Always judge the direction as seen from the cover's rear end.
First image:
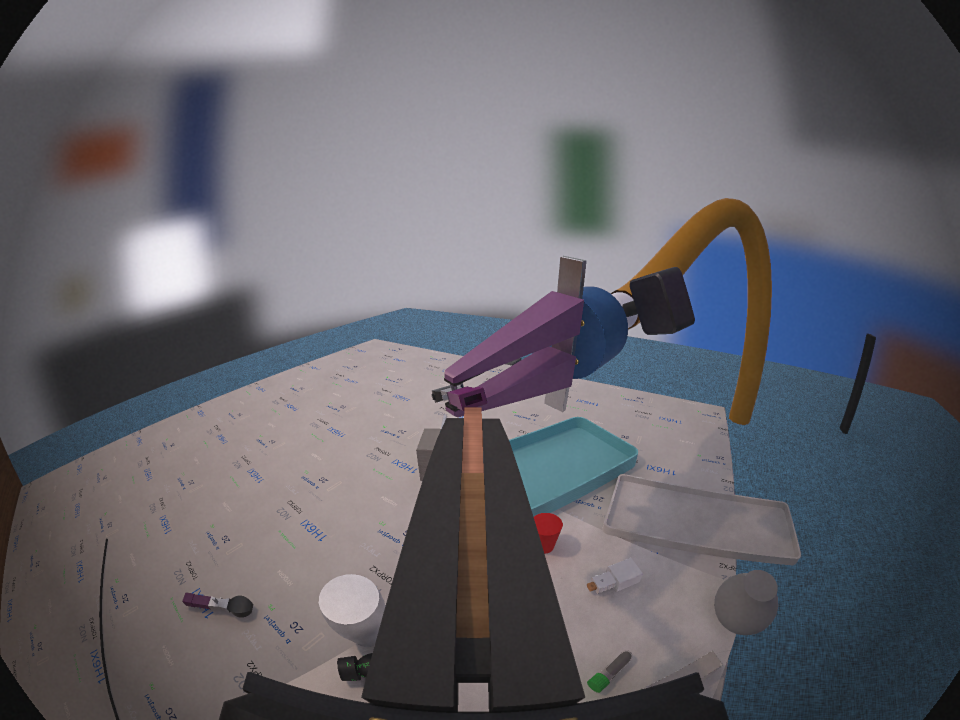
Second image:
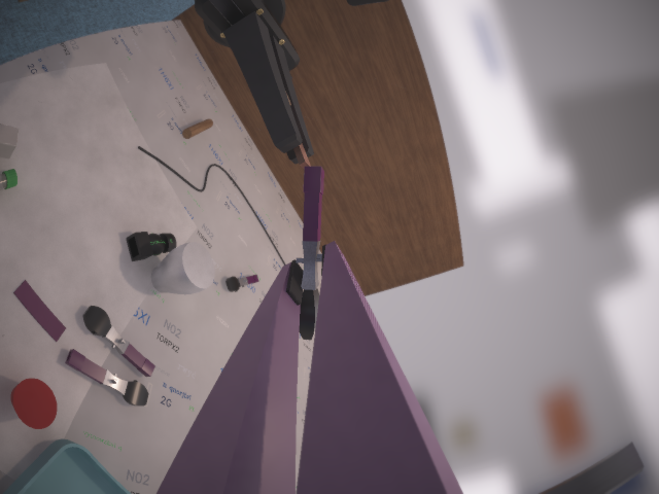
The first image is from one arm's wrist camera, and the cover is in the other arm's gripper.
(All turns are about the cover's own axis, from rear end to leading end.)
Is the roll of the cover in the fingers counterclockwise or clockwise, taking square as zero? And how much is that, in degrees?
9° clockwise
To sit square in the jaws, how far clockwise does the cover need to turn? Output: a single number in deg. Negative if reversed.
-9
